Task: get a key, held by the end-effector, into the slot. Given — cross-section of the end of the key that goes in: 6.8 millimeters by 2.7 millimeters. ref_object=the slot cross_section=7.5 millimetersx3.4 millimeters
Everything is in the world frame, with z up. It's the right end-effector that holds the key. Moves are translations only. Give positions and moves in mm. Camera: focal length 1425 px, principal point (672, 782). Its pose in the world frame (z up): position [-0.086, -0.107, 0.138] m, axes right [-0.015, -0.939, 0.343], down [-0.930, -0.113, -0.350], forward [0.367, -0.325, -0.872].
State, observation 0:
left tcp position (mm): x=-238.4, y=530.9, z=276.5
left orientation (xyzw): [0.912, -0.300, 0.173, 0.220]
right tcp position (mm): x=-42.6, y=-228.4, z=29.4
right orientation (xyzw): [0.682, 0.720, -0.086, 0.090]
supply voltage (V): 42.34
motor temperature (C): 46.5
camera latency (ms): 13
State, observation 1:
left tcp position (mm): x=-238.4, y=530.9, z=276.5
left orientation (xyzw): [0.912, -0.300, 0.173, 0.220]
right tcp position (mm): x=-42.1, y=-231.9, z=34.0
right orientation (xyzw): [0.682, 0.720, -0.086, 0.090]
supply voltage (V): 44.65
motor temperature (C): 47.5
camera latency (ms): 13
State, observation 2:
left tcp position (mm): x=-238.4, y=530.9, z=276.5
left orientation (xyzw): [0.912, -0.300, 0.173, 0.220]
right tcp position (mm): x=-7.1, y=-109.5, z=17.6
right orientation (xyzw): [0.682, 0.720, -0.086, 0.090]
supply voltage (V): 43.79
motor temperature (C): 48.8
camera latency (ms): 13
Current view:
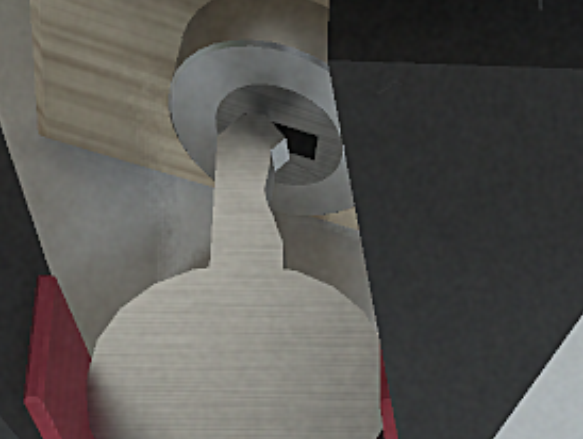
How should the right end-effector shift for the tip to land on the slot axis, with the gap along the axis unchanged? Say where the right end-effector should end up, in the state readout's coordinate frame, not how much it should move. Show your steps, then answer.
Now at x=-7.1, y=-109.5, z=17.6
Move by x=-0.2, y=-2.3, z=-2.0
x: -7.1 - 0.2 = -7.3
y: -109.5 - 2.3 = -111.8
z: 17.6 - 2.0 = 15.6
Answer: x=-7.3, y=-111.8, z=15.6
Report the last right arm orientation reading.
[0.682, 0.720, -0.086, 0.090]
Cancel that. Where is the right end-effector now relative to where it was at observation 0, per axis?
x=35.5, y=118.9, z=-11.8
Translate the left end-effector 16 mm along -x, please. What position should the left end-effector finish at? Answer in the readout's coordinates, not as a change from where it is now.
x=-254.4, y=530.9, z=276.5
